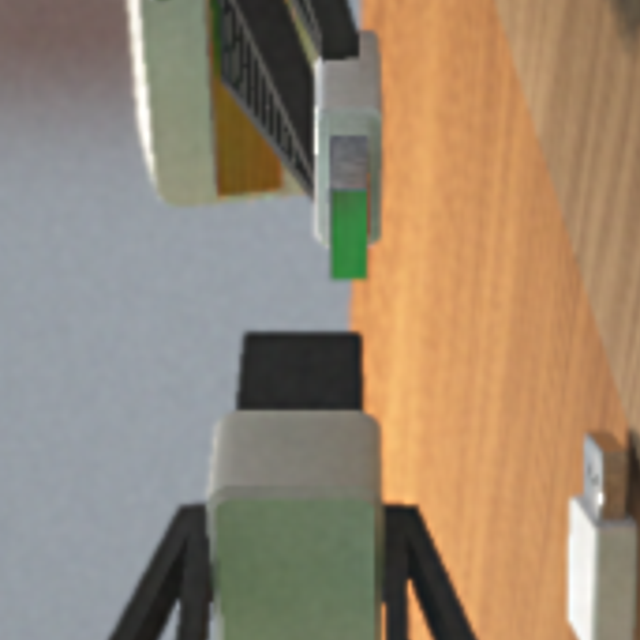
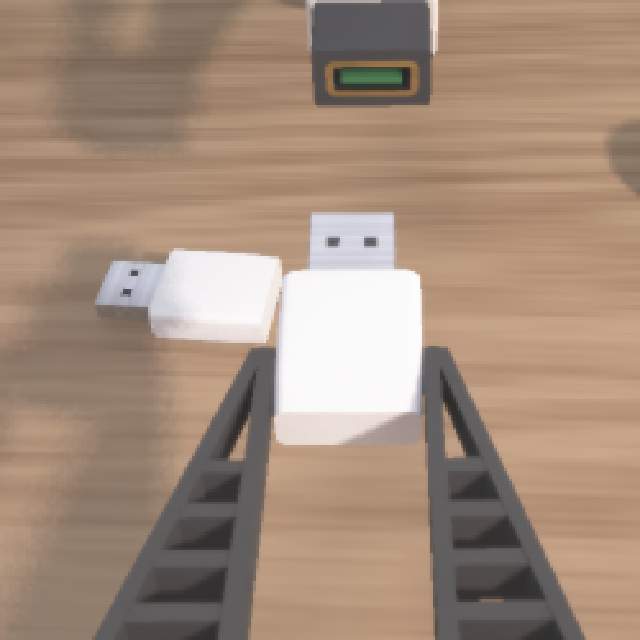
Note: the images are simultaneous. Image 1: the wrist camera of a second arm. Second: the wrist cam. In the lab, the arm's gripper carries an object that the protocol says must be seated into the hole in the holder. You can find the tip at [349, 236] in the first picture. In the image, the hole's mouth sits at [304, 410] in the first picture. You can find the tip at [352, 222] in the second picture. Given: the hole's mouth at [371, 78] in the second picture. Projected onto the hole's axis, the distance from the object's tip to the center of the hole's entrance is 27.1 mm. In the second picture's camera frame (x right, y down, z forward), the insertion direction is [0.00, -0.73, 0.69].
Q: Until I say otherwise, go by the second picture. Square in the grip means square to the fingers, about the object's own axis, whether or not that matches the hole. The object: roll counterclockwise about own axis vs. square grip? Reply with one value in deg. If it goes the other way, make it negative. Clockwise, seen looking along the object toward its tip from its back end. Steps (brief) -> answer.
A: Across its tip, its midline runs from [311, 223] to [394, 222]
Square in the fingers, that would run from [311, 223] to [394, 222]
So it's rolled about 0°
=> 0

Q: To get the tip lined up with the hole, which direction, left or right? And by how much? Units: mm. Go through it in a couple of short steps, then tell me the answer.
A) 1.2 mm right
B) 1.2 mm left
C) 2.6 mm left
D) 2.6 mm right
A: Tip at [352, 222], hole at [371, 78]
Gap along the axis ≈ 27.1 mm
Pushed straight in, it lands at [355, 99]
Its miss has a component of 16.1 px left
Scale that way ≈ 6.23 px/mm
Offset = 16.1 / 6.23 = 2.6 mm
=> D

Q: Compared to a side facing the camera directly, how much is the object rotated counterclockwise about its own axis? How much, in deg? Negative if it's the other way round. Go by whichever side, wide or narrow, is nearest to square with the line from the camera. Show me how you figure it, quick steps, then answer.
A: Across its tip, its midline runs from [311, 223] to [394, 222]
Square to the camera, that would run from [311, 221] to [394, 223]
So it's rolled about 2° counterclockwise
=> 2

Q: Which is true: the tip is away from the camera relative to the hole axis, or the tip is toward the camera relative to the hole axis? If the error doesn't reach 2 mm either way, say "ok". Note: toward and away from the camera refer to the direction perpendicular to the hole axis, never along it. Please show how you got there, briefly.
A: The second picture: tip at [352, 222], hole at [371, 78]
The first picture: tip at [349, 236], hole at [304, 410]
Let g be the gap along the axis, d the offset away from the second picture's camera, and s the offset to the right in the second picture
s ≈ -2.6 mm
In the second picture it looks 20.7 mm out along the axis: 0.64 g + 0.77 d + 0.01 s = 20.7
In the first picture it looks 4.1 mm across the axis (right is positive): 1.0 d + 0.08 s = 4.1
Solving: g = 27.2 mm, d = 4.3 mm
=> Away
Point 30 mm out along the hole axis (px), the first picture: [311, 243]
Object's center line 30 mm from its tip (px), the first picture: [349, 109]
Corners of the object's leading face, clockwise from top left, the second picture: [310, 212], [394, 211], [394, 232], [312, 233]
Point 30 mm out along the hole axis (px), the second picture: [371, 217]
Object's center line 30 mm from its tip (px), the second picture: [349, 400]
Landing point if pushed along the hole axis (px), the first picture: [348, 388]
